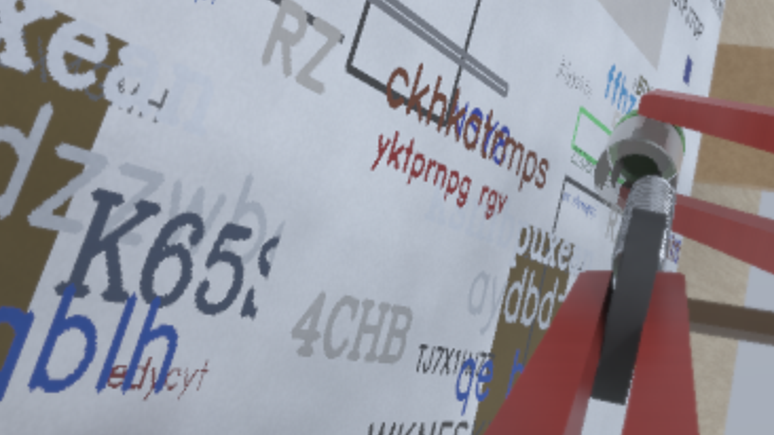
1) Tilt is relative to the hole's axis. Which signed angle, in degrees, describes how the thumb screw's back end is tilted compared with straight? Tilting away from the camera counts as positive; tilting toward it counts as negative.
+10°

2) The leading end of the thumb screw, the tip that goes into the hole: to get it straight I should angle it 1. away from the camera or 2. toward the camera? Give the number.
1

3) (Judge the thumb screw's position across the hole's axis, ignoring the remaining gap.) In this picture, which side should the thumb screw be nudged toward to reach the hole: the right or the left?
It should be nudged toward the left.

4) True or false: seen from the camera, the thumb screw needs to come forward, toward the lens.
True
